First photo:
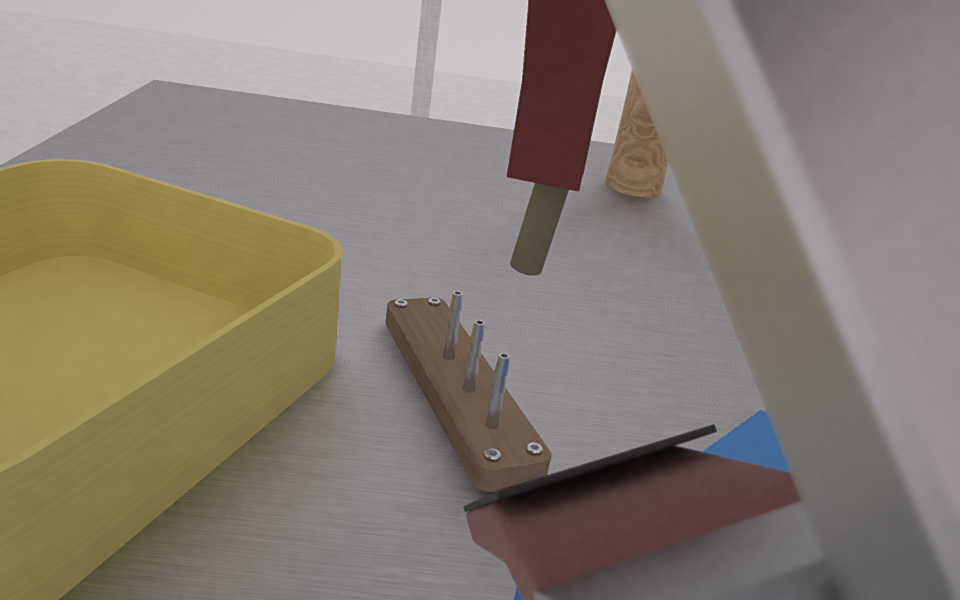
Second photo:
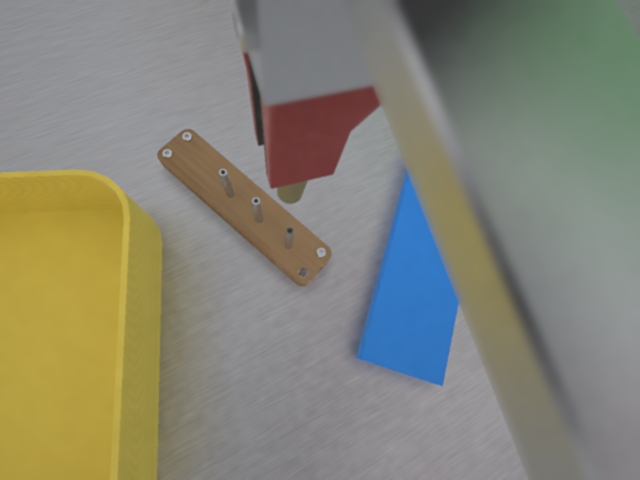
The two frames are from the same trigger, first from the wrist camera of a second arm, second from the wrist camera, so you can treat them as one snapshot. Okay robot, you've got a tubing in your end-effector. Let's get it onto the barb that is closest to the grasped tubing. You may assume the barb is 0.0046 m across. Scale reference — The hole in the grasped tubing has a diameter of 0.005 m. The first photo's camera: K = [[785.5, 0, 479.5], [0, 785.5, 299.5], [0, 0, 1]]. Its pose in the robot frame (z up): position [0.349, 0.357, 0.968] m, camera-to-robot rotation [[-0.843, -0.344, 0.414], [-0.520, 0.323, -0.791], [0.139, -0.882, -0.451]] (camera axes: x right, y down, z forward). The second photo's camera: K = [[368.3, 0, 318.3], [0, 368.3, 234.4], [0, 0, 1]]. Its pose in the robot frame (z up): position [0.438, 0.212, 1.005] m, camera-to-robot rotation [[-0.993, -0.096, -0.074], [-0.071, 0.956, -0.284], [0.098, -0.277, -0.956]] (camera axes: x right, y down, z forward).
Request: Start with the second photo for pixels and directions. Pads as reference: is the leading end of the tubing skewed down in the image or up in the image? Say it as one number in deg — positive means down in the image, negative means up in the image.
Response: 0.3
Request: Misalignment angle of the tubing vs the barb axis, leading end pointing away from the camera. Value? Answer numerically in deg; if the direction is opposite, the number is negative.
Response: -3.0
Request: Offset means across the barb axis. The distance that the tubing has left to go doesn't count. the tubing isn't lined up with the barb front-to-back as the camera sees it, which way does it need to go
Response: forward, toward the camera
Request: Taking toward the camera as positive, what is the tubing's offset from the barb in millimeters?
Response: -7.2 mm
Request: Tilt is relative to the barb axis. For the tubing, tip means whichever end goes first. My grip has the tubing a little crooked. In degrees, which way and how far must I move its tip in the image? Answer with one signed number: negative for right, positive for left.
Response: -6.1°
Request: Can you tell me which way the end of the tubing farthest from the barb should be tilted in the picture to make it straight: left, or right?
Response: Left
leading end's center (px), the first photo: x=525, y=268
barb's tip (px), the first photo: x=504, y=355
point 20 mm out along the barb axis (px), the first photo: x=514, y=299
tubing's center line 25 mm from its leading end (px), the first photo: x=549, y=193
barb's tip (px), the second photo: x=290, y=230
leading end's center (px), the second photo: x=289, y=192
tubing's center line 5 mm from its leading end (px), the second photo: x=291, y=186
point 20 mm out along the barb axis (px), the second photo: x=291, y=216
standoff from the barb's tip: 27.9 mm
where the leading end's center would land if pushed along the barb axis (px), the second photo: x=288, y=215
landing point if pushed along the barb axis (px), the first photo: x=511, y=345
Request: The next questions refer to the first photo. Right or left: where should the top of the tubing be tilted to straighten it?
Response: left
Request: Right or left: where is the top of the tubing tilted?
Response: right
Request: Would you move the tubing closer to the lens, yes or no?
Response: Yes
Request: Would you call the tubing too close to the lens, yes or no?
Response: No
